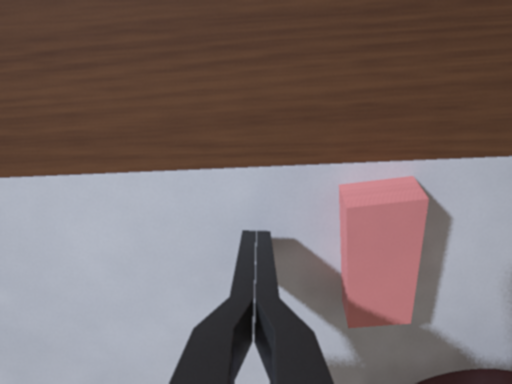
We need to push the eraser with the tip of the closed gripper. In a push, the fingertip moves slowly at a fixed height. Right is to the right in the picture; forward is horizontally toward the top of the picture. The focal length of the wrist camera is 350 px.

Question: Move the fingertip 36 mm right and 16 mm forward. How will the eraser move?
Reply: It slides, and turns clockwise by about 25° (seen from above).
